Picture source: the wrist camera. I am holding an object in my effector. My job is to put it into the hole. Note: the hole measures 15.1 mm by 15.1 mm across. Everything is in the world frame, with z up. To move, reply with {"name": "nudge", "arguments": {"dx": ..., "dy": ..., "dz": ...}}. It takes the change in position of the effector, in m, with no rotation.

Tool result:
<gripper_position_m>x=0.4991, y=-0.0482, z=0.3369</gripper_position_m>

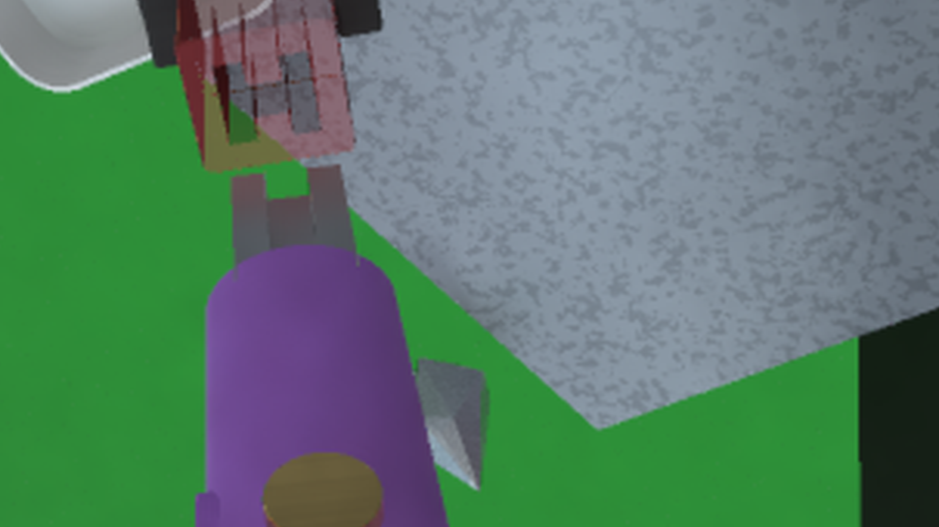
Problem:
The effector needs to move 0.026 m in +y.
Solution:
{"name": "nudge", "arguments": {"dx": 0.0000, "dy": 0.0260, "dz": 0.0000}}
